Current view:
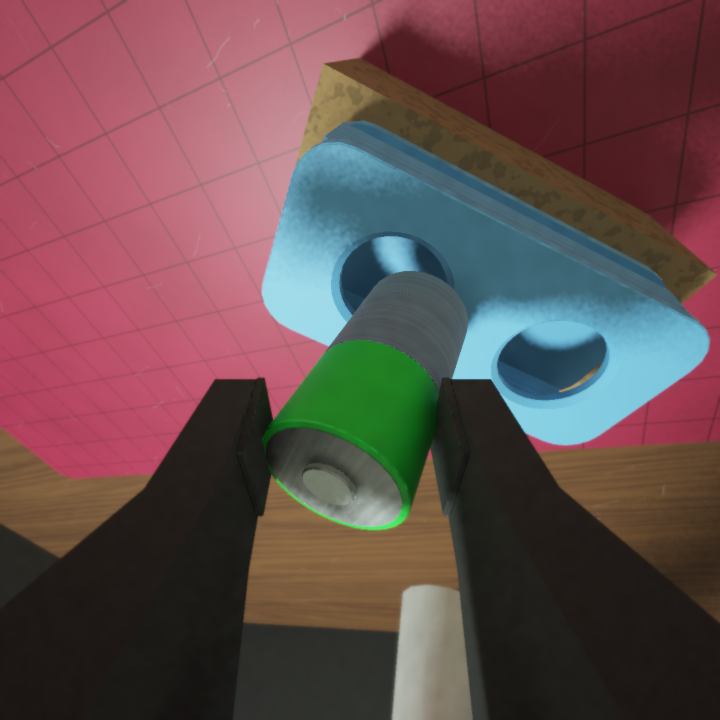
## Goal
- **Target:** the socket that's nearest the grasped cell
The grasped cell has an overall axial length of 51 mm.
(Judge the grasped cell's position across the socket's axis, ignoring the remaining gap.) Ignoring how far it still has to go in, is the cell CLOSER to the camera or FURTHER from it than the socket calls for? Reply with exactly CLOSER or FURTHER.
FURTHER

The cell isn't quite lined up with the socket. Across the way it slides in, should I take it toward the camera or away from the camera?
toward

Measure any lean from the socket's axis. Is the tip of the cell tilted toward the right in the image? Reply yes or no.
yes

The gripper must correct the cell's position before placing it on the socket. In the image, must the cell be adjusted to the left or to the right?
To the left

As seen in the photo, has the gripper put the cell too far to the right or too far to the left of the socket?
It has put it too far to the right.
